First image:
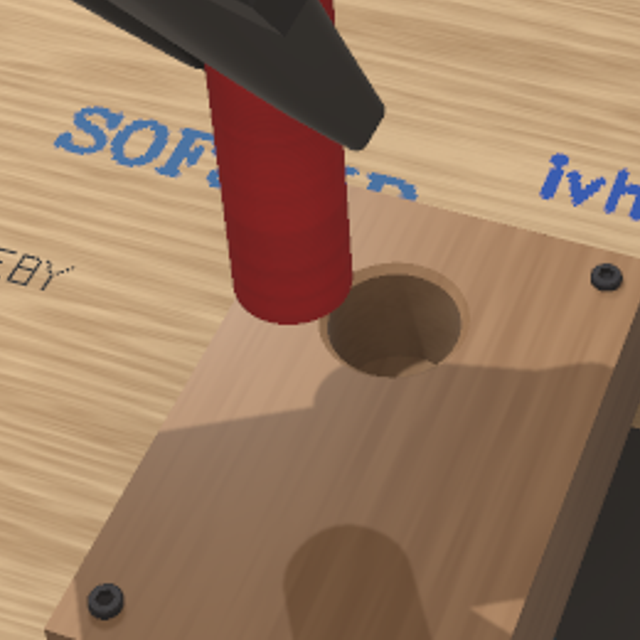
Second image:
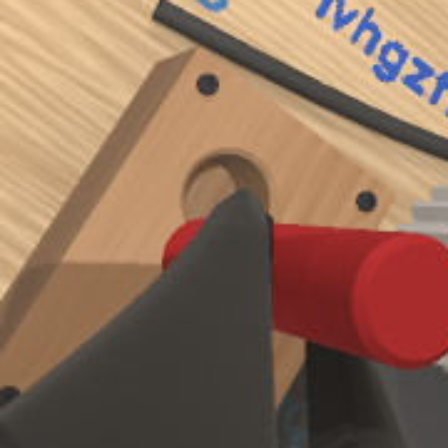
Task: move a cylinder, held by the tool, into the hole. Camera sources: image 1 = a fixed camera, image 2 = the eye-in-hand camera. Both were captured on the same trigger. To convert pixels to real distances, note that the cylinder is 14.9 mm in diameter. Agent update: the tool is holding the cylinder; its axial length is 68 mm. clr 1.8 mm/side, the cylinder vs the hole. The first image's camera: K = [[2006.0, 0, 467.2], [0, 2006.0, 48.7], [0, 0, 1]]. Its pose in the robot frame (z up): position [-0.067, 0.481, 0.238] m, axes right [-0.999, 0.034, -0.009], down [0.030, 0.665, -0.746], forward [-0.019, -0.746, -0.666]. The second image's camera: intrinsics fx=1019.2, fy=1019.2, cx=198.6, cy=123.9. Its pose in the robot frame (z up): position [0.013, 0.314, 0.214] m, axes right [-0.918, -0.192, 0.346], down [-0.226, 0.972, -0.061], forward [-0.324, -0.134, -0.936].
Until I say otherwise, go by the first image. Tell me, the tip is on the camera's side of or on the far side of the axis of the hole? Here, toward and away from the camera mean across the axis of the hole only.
camera's side

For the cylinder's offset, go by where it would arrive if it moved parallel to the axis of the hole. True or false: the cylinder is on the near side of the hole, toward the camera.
True

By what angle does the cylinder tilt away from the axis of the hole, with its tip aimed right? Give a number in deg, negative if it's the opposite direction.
0
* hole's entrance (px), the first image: [394, 318]
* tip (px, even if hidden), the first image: [293, 285]
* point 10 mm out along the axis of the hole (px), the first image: [391, 269]
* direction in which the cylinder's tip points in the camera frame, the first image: [0.01, 0.75, 0.67]
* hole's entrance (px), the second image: [230, 200]
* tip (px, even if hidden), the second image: [201, 261]
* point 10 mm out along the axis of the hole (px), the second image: [250, 200]
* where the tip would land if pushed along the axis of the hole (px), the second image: [161, 254]
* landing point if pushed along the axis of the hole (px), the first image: [304, 396]
